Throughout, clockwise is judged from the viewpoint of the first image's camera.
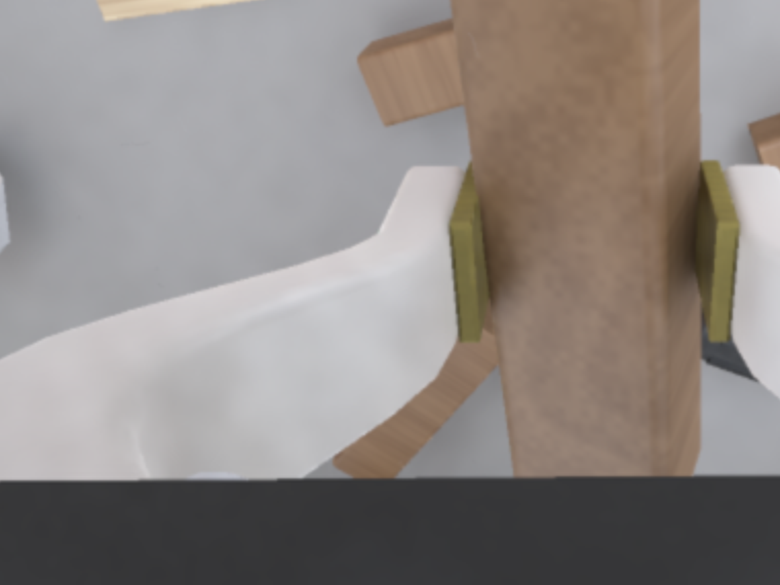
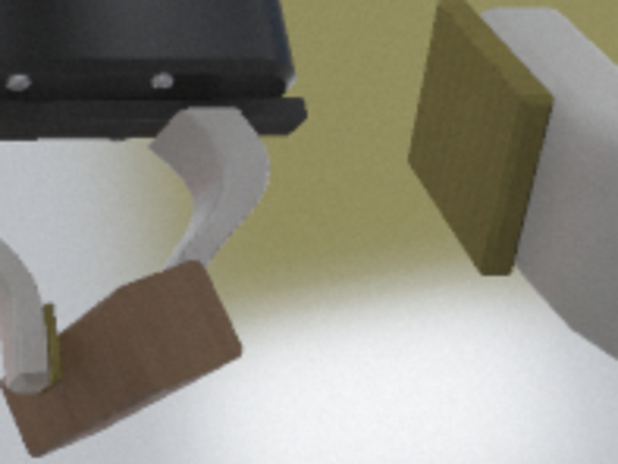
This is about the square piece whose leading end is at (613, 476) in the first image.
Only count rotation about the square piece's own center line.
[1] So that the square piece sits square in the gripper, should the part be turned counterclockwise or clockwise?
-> Counterclockwise
